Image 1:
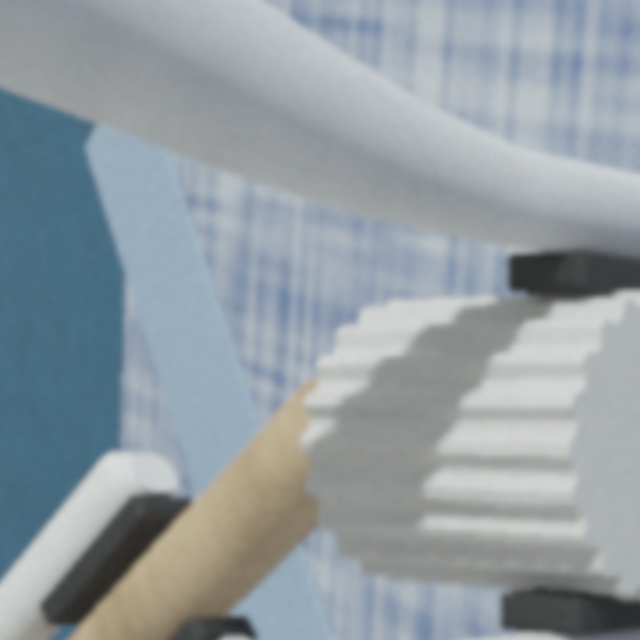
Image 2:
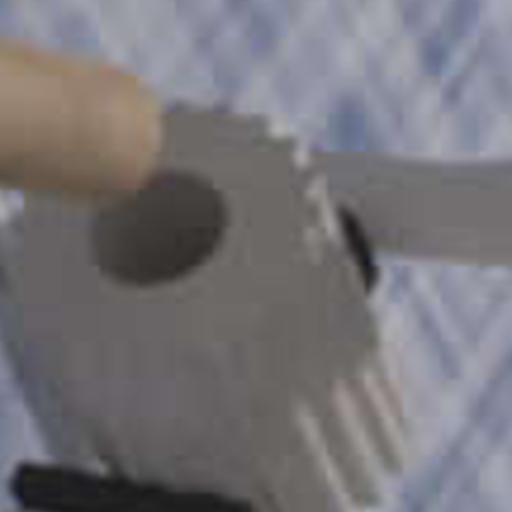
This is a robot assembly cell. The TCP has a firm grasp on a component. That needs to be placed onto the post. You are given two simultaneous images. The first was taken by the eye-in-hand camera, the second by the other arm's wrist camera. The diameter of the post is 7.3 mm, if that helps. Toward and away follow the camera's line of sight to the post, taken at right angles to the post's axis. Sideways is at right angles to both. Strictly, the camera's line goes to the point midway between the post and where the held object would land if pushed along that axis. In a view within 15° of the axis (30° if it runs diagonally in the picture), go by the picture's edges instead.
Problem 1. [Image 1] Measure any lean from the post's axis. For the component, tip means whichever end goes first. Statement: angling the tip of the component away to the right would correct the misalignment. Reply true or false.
true
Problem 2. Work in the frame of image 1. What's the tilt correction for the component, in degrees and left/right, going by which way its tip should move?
32.3° right
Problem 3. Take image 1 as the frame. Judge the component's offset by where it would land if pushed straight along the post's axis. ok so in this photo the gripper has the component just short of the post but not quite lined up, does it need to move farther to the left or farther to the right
farther to the left
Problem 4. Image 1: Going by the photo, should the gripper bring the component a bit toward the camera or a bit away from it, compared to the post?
A bit away from the camera, 2.5 mm.
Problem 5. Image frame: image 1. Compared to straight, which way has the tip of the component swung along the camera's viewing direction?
Away from the camera
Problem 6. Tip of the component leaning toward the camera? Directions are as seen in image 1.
No
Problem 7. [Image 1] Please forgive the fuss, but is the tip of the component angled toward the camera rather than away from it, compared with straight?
No
